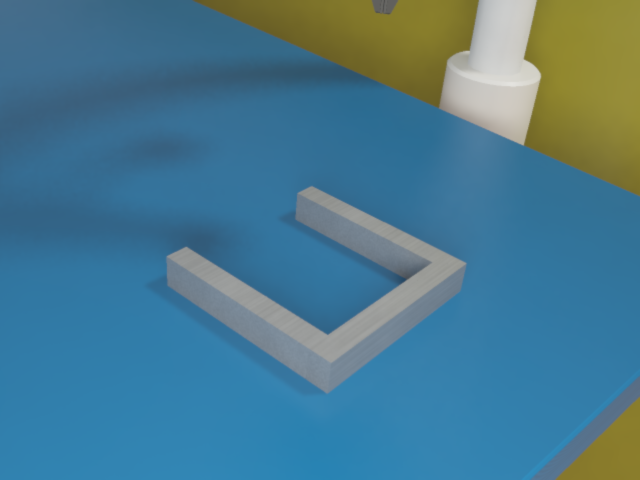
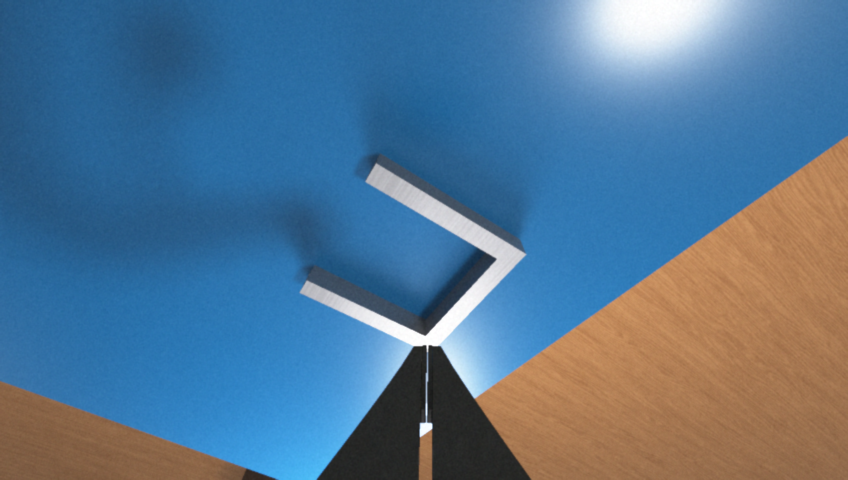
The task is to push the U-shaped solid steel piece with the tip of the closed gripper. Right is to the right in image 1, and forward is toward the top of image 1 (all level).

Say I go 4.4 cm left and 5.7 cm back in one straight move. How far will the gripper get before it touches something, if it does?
All the way
